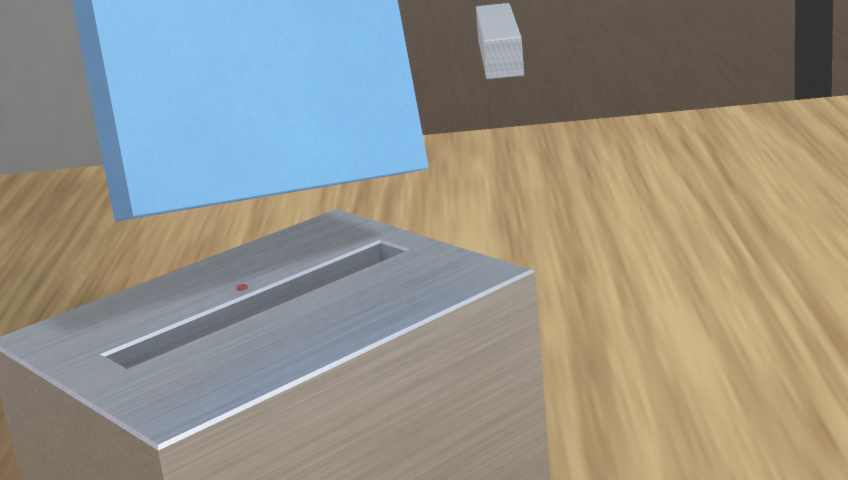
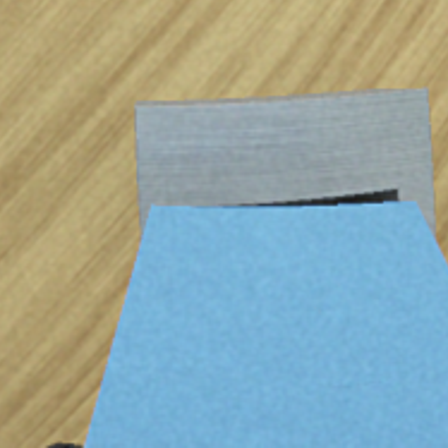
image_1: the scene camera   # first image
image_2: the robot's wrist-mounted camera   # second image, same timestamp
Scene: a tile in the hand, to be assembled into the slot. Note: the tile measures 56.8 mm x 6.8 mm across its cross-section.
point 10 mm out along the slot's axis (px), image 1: (257, 243)
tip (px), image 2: (284, 219)
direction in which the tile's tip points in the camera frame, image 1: [0.18, 0.98, 0.03]
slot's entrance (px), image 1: (265, 298)
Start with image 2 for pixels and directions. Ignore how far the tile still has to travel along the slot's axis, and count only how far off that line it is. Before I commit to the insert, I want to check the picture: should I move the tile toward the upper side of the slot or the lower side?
Move it toward the lower side in the picture.
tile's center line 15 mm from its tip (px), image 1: (265, 103)
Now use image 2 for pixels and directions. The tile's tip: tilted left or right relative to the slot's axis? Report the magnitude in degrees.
8° right
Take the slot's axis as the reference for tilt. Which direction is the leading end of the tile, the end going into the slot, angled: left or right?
right
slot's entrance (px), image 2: (287, 216)
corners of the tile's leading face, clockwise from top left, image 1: (114, 221), (133, 217), (428, 168), (405, 173)
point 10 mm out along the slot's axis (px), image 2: (296, 224)
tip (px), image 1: (282, 193)
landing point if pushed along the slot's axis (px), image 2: (269, 205)
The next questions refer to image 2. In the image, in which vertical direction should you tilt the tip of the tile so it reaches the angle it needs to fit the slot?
Down
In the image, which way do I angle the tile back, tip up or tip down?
Tip down
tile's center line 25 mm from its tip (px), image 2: (291, 284)
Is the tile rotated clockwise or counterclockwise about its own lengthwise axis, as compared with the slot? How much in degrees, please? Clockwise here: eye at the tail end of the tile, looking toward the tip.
1° clockwise
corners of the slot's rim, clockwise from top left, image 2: (166, 209), (398, 189), (399, 217), (168, 239)
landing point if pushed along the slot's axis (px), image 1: (297, 294)
